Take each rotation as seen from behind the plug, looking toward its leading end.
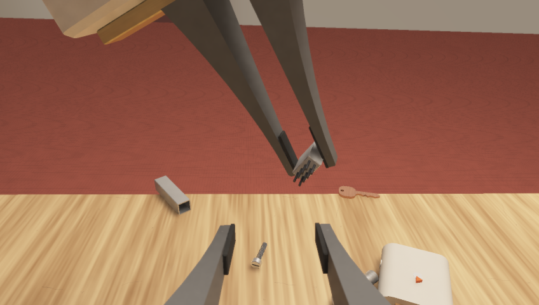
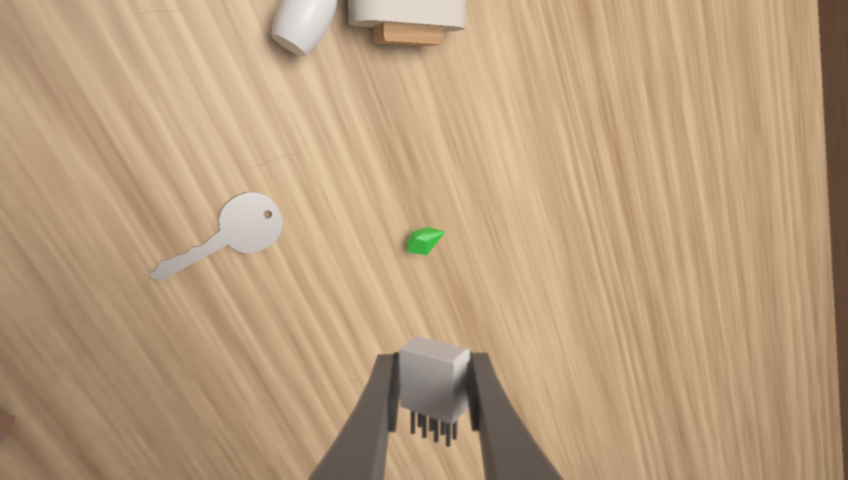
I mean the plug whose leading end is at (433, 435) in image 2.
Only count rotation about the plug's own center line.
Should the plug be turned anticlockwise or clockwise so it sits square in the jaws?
anticlockwise
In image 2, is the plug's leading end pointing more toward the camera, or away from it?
away
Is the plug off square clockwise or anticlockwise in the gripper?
clockwise
